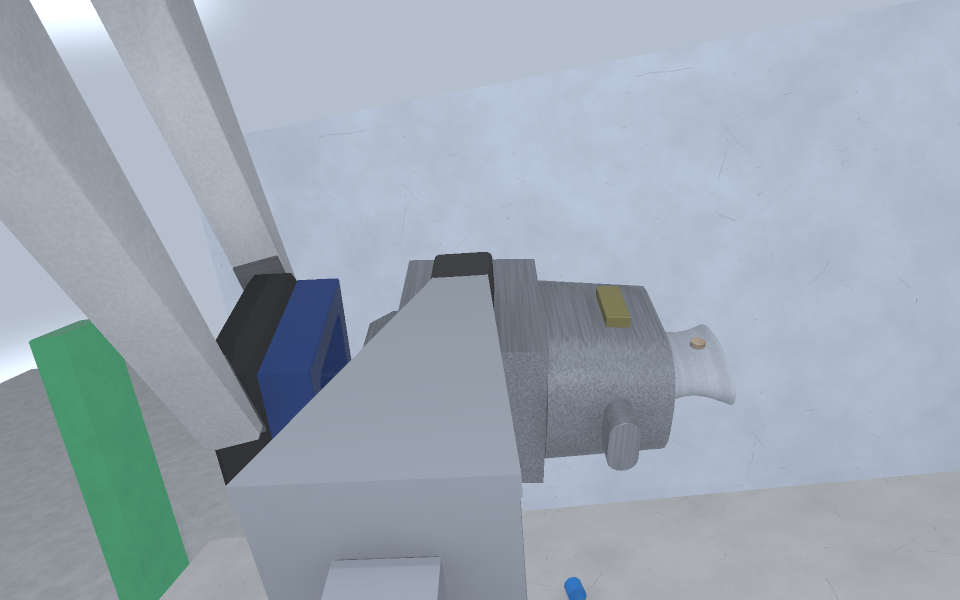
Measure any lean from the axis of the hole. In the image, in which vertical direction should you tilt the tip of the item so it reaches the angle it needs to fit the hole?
Down

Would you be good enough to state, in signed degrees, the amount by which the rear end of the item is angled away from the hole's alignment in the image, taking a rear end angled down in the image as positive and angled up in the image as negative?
+2°

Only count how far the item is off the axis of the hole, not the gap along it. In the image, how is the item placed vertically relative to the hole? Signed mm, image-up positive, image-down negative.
+2 mm

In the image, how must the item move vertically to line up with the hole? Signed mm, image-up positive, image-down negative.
-2 mm

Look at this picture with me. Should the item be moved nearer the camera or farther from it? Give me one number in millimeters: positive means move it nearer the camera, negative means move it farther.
+4 mm

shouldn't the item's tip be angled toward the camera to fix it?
yes
